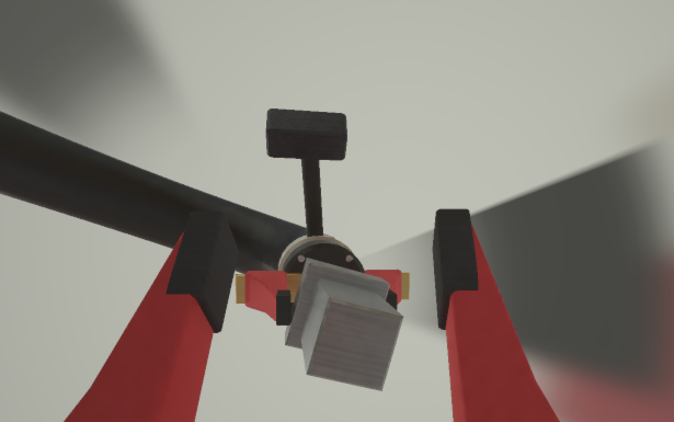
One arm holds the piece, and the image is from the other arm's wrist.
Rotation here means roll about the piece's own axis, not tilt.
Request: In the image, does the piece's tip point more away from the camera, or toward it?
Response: toward

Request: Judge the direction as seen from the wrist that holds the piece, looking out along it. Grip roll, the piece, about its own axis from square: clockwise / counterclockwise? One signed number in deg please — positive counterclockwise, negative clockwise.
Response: 16
